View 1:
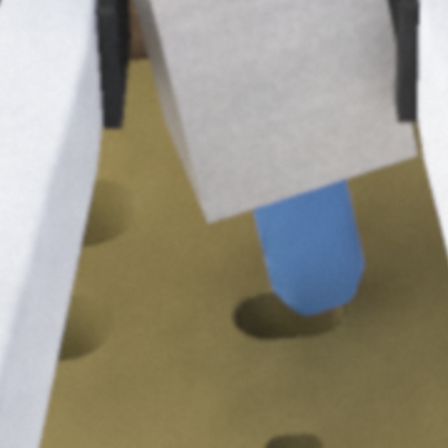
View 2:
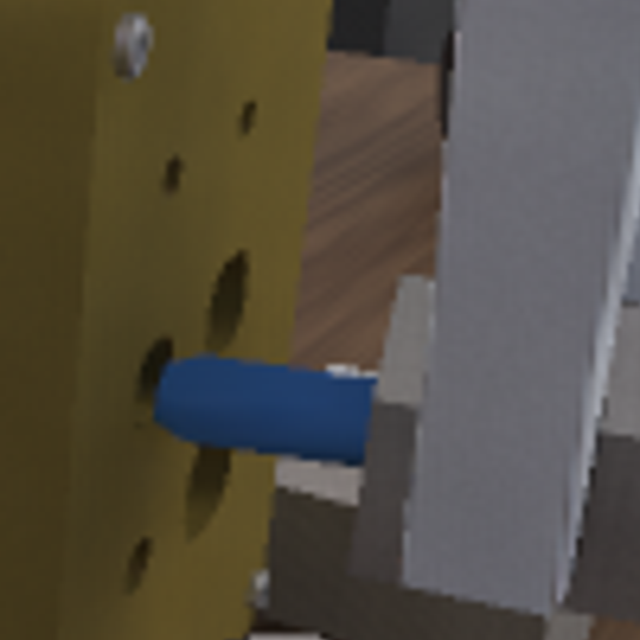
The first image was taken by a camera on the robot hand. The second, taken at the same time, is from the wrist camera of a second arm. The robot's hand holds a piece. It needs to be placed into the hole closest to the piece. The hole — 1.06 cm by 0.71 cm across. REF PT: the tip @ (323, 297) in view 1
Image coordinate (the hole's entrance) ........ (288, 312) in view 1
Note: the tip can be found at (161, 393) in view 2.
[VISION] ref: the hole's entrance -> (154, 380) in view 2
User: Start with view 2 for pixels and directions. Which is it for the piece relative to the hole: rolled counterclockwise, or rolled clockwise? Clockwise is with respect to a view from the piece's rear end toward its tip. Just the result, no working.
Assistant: counterclockwise
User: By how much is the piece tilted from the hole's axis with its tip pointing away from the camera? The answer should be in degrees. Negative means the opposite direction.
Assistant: -7
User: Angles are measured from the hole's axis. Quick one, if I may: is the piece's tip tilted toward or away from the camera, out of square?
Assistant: Toward
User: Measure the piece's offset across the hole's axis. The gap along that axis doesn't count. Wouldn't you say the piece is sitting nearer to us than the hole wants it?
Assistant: Yes
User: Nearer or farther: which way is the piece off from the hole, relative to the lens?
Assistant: Nearer
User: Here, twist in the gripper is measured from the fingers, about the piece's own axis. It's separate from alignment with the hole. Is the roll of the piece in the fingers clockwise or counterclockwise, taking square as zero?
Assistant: counterclockwise
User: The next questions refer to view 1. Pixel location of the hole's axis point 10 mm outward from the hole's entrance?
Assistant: (281, 229)
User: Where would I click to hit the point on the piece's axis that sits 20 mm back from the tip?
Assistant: (283, 126)
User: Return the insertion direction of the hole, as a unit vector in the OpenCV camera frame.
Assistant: [0.08, 0.90, 0.43]
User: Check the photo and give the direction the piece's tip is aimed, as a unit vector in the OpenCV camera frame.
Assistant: [0.20, 0.89, 0.41]
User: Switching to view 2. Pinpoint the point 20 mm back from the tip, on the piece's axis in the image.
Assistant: (389, 426)
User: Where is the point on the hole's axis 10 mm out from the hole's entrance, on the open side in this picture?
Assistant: (261, 399)
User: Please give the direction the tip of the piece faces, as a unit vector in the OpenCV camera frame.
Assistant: [-0.96, -0.17, 0.23]
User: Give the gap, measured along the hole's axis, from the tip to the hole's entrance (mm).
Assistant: 1.8
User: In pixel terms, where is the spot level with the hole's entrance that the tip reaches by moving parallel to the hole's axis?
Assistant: (142, 390)
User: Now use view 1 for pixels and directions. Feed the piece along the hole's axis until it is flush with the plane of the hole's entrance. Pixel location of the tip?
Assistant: (324, 311)
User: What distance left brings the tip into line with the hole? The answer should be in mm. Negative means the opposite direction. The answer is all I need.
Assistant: +3.5
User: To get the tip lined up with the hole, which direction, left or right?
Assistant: left
